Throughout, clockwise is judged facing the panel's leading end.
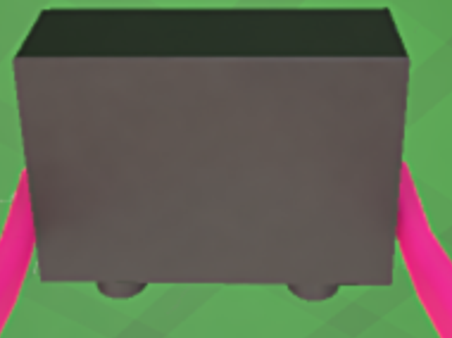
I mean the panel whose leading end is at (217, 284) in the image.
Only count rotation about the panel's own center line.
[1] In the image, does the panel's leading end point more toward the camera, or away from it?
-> Away

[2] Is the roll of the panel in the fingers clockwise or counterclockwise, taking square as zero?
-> Counterclockwise
